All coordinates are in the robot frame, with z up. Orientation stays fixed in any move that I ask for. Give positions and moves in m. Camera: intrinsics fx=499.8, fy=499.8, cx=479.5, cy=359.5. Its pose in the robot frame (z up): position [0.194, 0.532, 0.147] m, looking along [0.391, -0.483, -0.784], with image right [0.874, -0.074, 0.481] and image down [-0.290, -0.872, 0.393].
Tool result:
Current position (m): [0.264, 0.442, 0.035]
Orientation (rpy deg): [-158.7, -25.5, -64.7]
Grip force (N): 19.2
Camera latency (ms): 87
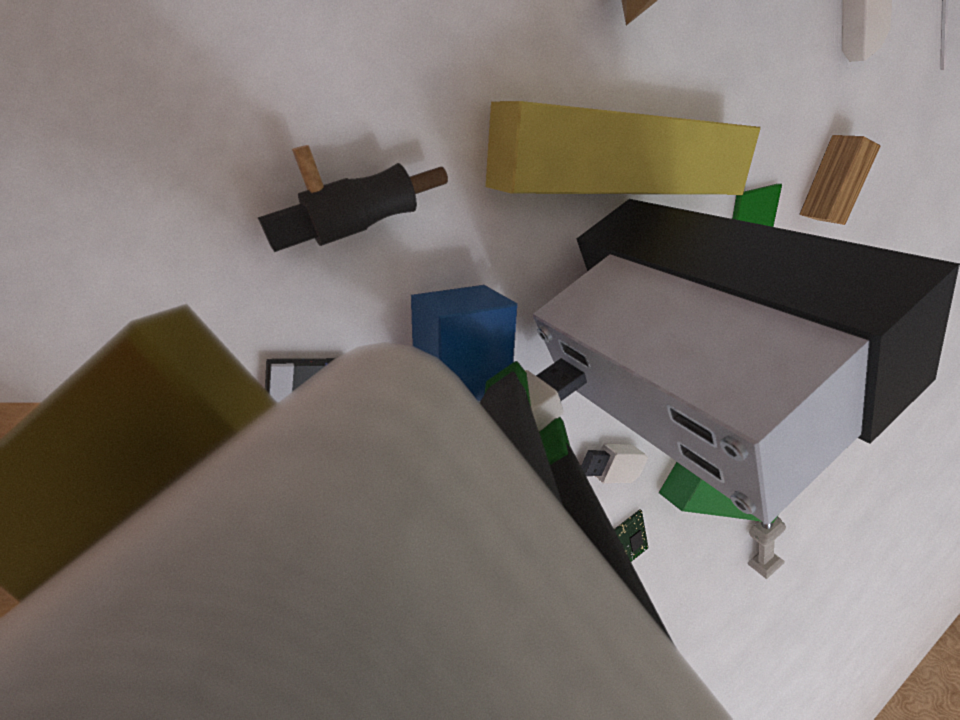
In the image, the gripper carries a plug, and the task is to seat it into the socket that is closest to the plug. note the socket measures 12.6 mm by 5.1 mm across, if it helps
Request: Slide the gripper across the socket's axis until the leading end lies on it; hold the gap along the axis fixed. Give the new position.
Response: [0.262, 0.447, 0.034]
